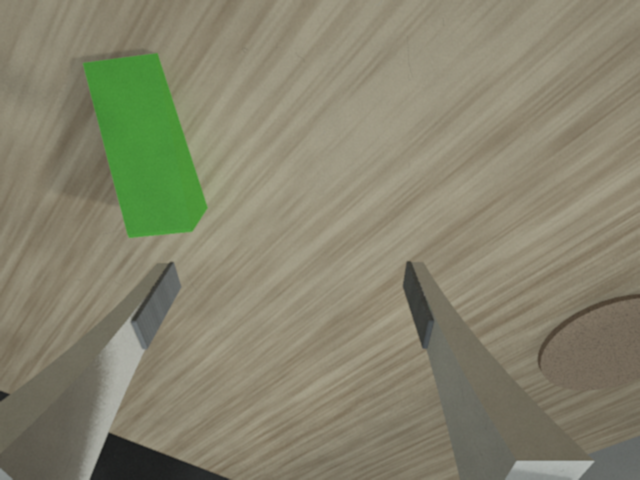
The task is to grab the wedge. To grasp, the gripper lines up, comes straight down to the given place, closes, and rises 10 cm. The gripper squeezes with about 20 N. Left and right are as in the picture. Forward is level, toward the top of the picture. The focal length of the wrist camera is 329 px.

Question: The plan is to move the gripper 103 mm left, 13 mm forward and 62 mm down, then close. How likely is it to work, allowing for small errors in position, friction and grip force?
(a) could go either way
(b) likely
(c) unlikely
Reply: c

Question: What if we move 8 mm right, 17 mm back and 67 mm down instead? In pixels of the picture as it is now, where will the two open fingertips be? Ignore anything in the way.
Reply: (248, 220) and (388, 219)
